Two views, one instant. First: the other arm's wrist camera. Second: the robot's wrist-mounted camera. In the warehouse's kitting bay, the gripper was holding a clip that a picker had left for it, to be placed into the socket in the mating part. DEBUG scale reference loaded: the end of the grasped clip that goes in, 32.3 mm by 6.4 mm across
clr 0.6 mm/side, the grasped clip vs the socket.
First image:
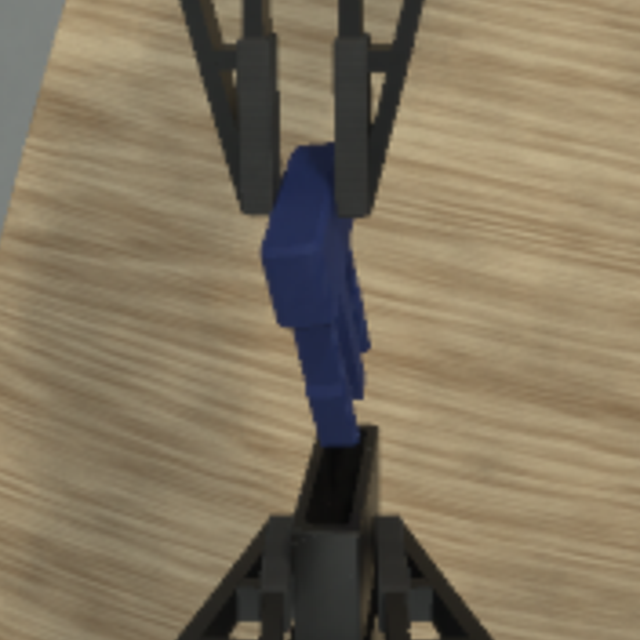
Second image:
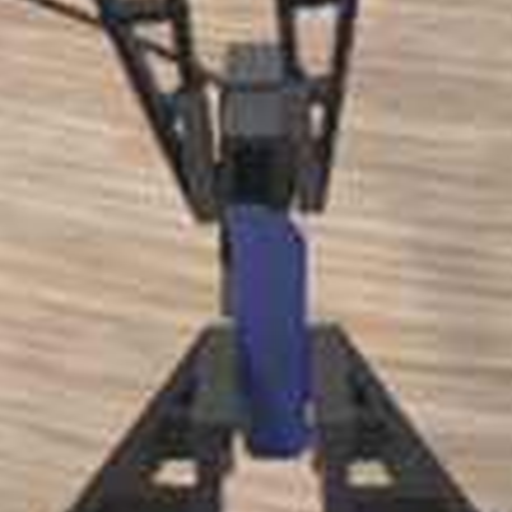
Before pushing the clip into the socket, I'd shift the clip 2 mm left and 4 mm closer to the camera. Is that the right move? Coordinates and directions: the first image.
Not yet. Tilt the clip's tail end 9° right and 11° farther from the camera, pivoting on its leading end. Then make that move, and slide it straight in.
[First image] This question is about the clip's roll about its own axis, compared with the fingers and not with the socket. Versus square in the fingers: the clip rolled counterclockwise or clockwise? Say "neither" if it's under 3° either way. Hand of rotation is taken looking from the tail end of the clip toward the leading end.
neither
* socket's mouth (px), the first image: (337,473)
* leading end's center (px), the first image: (347,391)
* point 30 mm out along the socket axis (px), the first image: (335,323)
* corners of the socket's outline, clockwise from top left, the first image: (328,427), (367,428), (348,526), (303,524)
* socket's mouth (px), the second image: (253,230)
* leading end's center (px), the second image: (243,284)
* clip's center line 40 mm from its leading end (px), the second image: (275,346)
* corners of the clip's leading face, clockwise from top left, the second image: (224,204), (261,203), (263,361), (226,363)
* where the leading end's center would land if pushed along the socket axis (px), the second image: (245,251)
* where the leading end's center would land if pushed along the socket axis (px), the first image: (347,461)
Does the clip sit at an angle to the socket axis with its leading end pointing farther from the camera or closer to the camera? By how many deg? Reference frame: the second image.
farther, 12°
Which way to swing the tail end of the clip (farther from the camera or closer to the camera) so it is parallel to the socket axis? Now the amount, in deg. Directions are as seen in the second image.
farther, 12°
